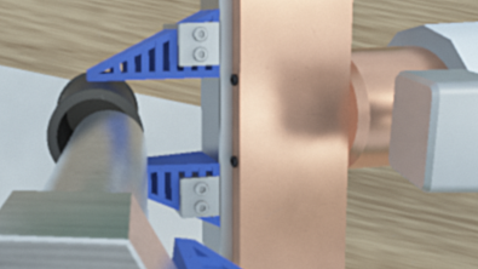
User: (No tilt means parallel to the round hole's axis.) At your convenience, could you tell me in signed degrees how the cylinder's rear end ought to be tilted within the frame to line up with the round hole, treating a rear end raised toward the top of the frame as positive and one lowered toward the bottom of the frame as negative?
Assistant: +2°
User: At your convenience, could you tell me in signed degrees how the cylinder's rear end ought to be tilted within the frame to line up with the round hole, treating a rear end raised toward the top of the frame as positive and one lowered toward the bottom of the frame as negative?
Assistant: +2°
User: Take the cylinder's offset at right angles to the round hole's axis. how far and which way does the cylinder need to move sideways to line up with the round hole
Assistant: 5 mm left
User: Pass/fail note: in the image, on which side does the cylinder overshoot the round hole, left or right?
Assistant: Right
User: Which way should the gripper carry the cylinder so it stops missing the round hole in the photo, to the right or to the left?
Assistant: It should carry it to the left.
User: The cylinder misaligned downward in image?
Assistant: Yes
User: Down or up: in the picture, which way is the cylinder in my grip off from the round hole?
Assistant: down
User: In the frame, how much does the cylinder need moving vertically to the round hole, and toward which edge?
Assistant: 2 mm, toward the top edge
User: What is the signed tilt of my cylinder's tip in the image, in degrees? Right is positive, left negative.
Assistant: 4°
